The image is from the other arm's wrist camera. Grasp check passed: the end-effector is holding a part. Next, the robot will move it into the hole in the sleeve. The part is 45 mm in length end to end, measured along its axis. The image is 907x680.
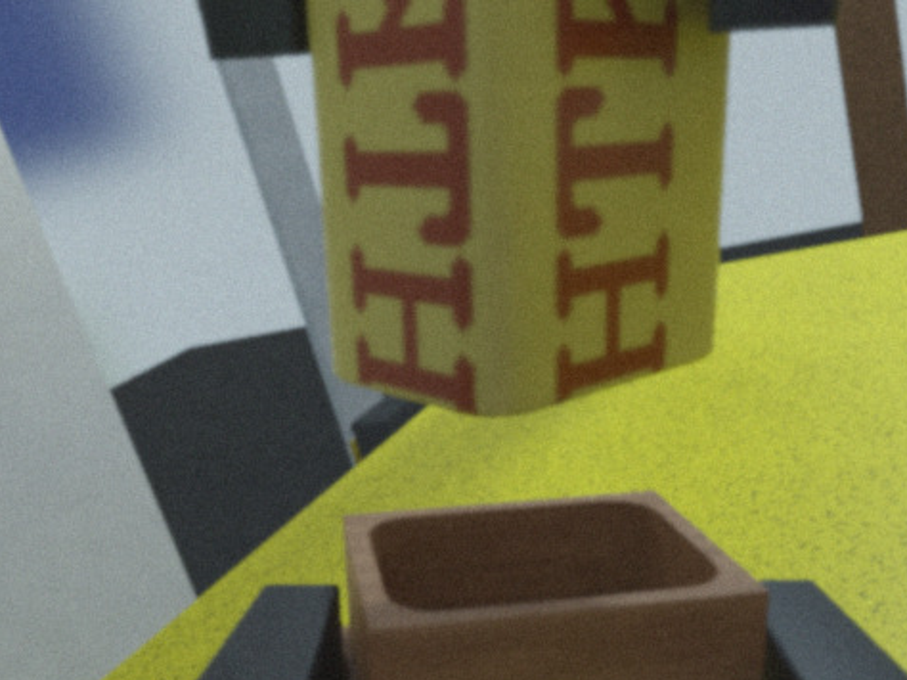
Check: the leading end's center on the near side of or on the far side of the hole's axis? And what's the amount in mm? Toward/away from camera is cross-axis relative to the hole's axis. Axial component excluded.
2.7 mm to the near side

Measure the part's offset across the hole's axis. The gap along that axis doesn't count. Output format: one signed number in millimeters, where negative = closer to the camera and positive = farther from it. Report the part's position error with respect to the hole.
-2.7

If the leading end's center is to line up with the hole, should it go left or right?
Right

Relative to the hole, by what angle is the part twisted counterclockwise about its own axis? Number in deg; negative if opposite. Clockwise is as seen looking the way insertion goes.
32.1

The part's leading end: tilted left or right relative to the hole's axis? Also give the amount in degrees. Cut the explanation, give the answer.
0.7 degrees right
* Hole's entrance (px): [534, 549]
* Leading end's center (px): [527, 365]
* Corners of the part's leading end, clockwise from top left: [323, 376], [548, 324], [724, 353], [496, 423]
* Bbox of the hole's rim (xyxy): [363, 497, 736, 616]
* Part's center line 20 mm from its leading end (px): [525, 136]
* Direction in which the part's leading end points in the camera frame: [0.04, 0.94, 0.33]
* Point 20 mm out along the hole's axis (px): [535, 352]
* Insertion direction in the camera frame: [0.02, 0.95, 0.31]
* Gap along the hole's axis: 19.4 mm
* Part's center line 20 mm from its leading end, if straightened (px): [528, 136]
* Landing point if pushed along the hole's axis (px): [526, 559]
